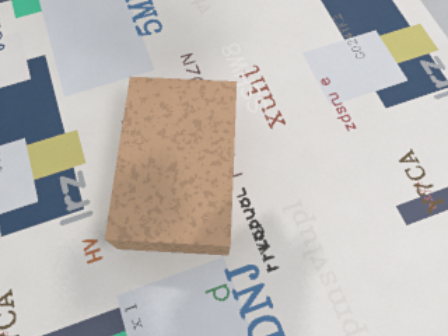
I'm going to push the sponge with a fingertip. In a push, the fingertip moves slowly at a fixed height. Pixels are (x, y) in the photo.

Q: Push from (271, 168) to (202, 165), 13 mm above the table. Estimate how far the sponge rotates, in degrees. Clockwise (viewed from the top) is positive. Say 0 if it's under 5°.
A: 0
